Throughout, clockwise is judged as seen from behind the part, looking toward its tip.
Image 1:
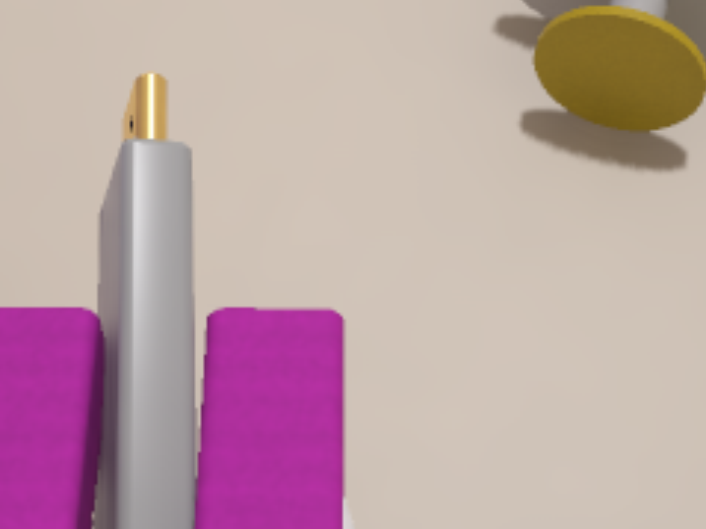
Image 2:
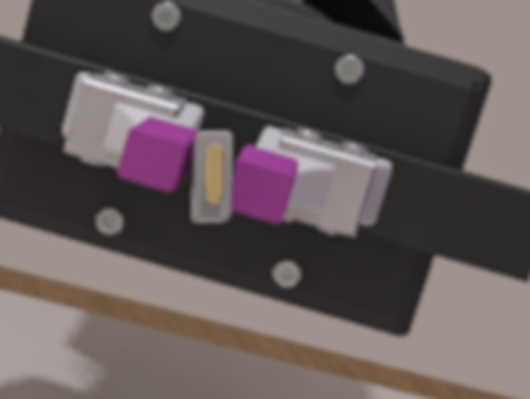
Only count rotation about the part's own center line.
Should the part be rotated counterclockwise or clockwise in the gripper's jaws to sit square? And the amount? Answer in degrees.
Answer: Counterclockwise, 15.4°

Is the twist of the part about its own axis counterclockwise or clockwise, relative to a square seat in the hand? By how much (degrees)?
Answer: Clockwise, 15.4°
